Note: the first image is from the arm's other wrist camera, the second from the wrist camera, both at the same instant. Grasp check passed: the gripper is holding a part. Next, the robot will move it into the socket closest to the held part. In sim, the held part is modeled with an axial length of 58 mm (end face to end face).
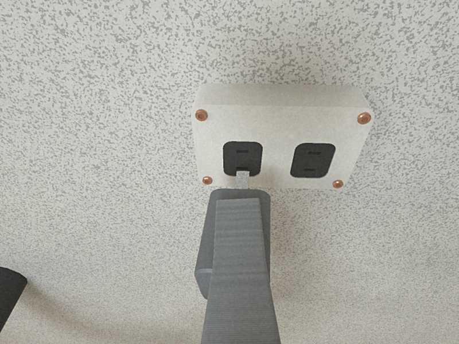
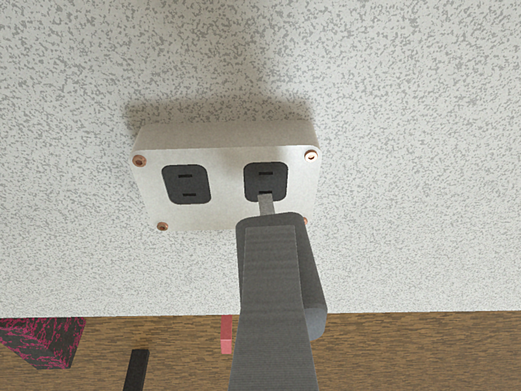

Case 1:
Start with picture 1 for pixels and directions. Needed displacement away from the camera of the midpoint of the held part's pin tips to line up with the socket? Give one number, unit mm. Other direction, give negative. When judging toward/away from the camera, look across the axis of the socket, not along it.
-1
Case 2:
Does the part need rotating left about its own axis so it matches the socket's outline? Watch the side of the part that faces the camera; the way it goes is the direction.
No
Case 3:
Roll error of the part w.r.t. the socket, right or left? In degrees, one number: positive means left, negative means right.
4.2
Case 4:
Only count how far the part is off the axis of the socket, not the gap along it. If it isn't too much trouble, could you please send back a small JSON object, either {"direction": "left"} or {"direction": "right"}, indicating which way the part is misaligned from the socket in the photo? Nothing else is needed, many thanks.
{"direction": "right"}
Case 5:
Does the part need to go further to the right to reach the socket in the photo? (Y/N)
N
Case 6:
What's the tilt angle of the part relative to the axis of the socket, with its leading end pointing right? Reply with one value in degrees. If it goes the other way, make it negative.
3.7
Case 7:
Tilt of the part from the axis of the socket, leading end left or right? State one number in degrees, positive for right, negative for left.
3.7
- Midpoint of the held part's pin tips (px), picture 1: [243, 180]
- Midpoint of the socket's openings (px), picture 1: [242, 160]
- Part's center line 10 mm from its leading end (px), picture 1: [242, 194]
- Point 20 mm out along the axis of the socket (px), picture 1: [241, 186]
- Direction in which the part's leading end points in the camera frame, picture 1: [0.11, -0.71, 0.70]
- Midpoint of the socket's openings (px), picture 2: [265, 183]
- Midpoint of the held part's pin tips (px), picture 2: [265, 204]
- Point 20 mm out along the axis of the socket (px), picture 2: [268, 213]
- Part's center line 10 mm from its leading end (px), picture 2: [268, 221]
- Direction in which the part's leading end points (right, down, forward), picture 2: [-0.11, -0.70, 0.70]
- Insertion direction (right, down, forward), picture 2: [-0.04, -0.71, 0.70]
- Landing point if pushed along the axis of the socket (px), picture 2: [263, 182]
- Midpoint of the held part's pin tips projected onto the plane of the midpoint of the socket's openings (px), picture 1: [243, 160]
